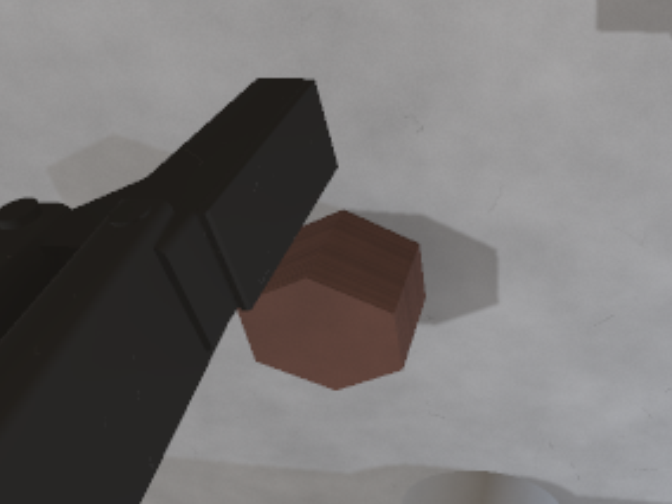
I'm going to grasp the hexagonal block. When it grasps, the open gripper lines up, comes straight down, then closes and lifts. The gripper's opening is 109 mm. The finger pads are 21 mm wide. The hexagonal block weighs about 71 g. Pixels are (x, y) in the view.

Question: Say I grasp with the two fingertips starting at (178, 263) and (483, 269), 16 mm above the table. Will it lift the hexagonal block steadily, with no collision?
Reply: Yes
